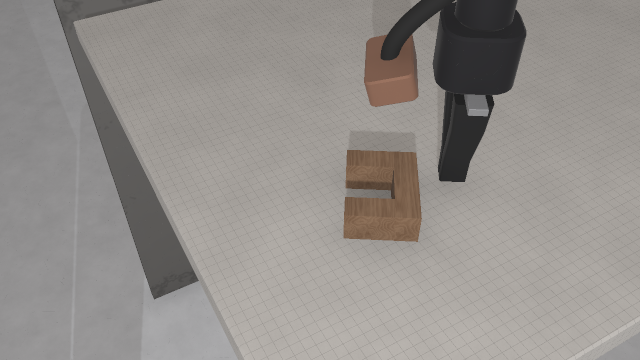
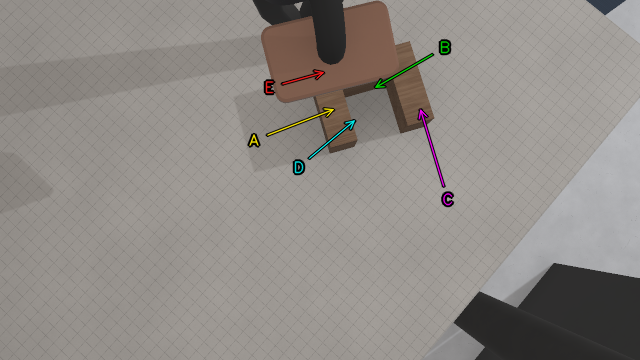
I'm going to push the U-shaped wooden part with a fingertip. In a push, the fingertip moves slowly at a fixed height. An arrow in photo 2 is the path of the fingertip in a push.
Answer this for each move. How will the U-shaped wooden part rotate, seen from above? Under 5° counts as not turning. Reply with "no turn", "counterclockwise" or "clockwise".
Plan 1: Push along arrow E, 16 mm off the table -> clockwise
